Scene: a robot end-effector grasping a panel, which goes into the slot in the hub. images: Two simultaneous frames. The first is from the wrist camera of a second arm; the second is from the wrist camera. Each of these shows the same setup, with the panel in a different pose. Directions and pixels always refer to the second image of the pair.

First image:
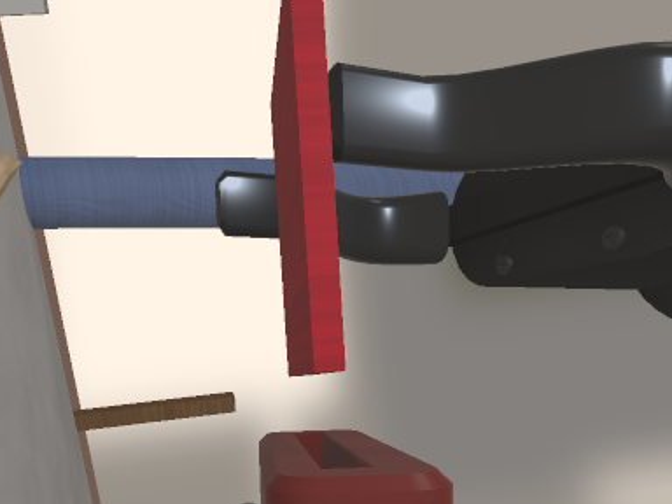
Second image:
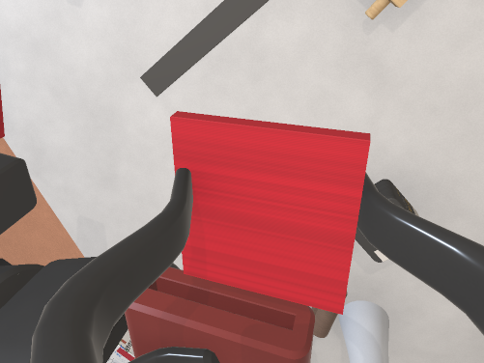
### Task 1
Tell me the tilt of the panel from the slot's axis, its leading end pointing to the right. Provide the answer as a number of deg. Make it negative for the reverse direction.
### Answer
-1
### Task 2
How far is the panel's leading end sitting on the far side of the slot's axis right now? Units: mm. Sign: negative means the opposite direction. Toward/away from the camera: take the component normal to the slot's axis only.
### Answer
-5
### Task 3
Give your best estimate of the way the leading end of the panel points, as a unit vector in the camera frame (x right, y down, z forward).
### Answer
[0.01, 0.91, 0.41]

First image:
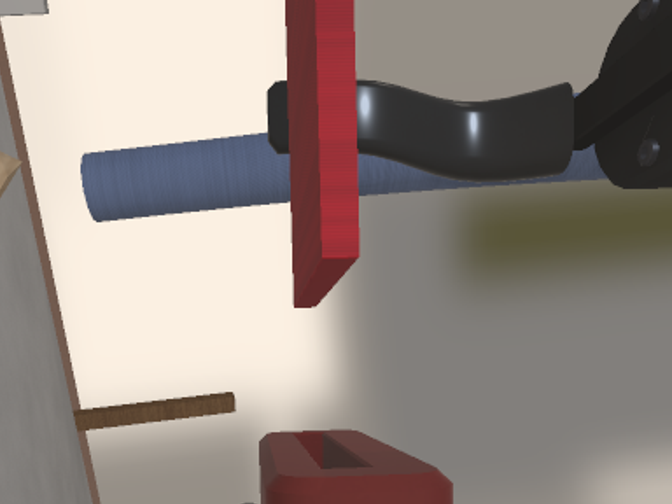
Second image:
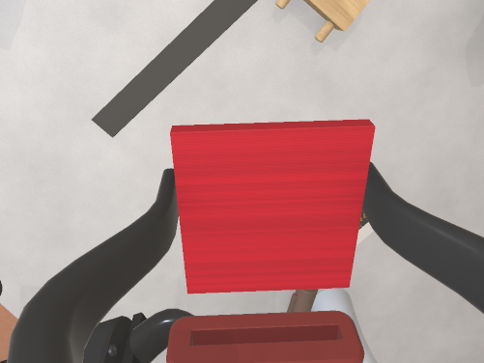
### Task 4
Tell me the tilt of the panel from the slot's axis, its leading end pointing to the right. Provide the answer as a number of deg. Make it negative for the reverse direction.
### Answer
0
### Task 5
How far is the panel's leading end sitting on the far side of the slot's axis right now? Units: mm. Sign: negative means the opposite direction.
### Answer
0
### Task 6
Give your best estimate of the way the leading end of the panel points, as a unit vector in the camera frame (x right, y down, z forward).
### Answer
[0.02, 0.90, 0.44]

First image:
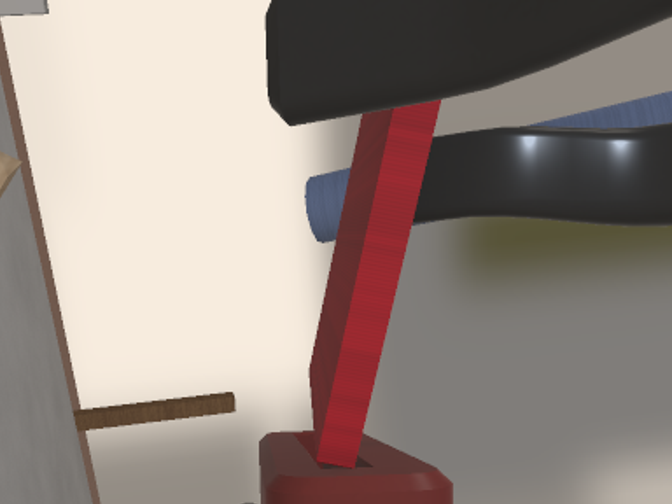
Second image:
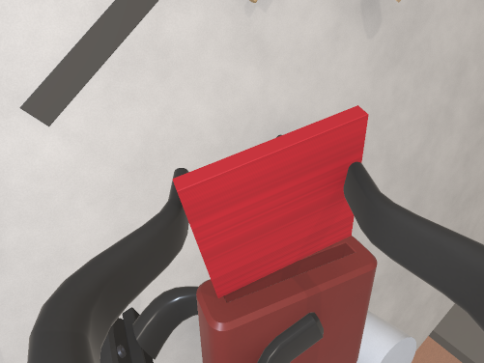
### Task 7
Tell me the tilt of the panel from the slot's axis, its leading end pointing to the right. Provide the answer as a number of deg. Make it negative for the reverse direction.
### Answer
4
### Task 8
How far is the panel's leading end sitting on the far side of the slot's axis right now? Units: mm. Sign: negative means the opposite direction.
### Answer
-2
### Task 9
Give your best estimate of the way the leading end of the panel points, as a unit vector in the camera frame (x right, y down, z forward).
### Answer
[0.14, 0.73, 0.67]

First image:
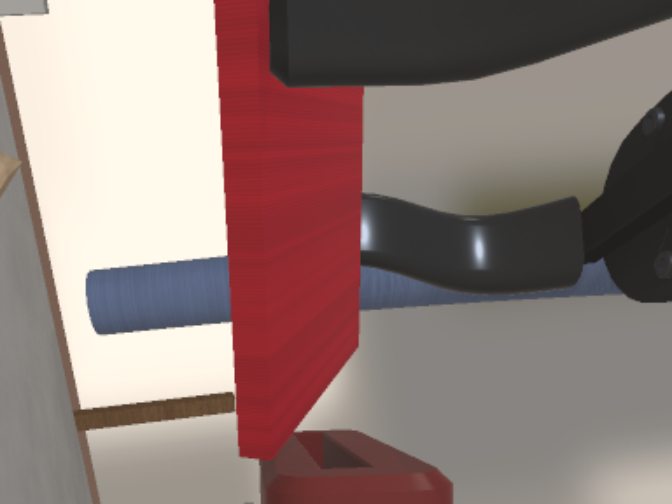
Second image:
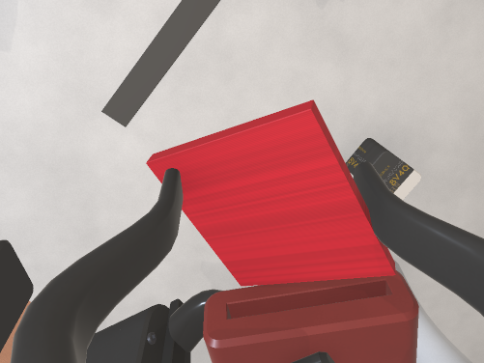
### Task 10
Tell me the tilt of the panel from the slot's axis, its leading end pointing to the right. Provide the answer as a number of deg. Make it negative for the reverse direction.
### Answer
19
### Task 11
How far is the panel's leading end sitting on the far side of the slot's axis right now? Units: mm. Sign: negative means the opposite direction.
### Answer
2
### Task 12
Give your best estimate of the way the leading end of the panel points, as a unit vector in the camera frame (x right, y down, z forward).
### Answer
[0.49, 0.78, 0.38]

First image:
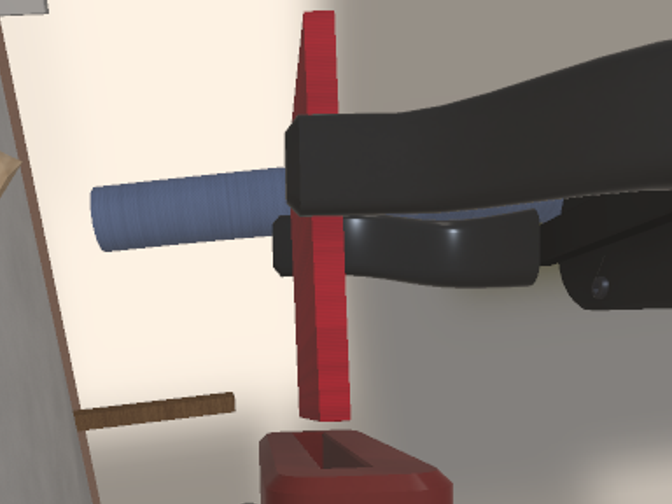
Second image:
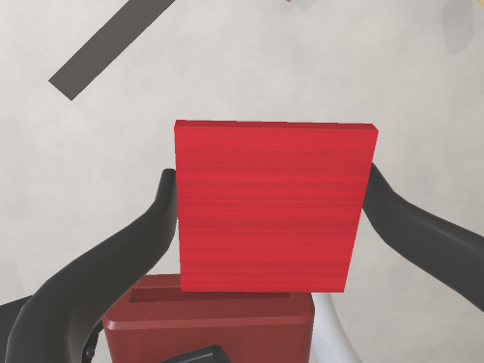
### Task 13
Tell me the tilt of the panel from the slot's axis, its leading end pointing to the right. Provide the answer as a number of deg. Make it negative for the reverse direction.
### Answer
-2
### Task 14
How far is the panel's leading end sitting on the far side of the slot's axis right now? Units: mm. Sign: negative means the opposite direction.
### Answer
-1
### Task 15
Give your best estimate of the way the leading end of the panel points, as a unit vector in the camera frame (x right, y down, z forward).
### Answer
[-0.03, 0.90, 0.43]
